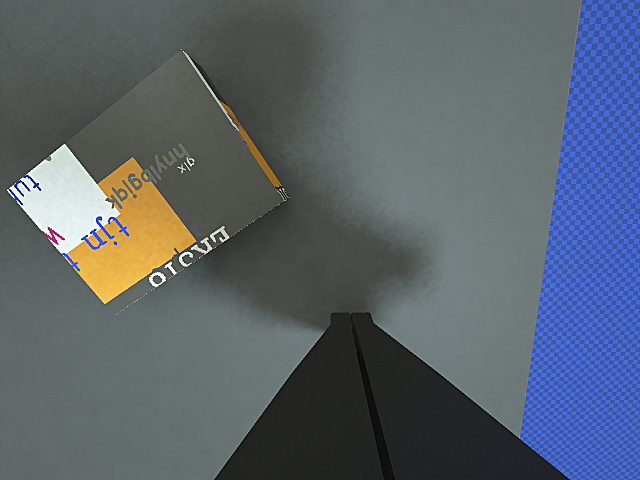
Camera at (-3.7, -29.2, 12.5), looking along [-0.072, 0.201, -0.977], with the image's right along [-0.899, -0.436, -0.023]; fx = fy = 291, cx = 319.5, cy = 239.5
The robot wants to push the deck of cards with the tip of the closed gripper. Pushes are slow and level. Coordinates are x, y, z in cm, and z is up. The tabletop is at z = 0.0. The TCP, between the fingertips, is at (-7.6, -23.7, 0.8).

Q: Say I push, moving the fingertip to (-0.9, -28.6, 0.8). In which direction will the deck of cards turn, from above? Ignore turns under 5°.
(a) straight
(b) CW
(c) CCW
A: c
